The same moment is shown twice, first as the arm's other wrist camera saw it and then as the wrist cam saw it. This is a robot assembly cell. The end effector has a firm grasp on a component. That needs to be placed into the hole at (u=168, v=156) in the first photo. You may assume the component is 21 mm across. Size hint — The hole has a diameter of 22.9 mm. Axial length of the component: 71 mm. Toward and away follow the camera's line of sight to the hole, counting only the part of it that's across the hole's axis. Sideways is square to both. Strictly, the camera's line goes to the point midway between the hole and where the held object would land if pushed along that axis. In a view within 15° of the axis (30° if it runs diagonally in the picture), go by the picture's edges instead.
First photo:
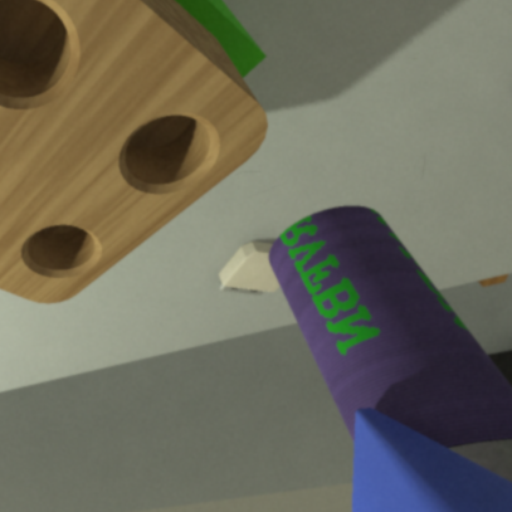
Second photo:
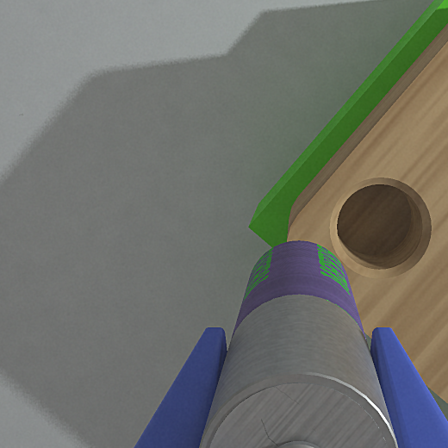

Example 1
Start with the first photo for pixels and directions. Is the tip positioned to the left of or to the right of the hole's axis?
Right
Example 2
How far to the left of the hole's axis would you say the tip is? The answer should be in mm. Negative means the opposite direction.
-21.9
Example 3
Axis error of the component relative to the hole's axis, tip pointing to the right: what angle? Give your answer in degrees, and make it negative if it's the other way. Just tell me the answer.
0
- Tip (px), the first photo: (323, 243)
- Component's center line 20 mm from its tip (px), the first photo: (376, 331)
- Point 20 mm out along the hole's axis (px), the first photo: (186, 207)
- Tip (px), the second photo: (298, 290)
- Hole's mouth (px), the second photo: (380, 228)
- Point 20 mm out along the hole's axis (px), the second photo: (391, 243)
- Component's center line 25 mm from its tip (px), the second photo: (298, 330)
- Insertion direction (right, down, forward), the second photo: [0.00, -0.04, 1.00]
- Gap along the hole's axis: 39.3 mm
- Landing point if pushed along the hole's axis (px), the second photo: (298, 251)
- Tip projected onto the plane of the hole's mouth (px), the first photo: (255, 130)
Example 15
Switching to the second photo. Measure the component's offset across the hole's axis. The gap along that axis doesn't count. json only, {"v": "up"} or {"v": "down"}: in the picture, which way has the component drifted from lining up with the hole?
{"v": "down"}
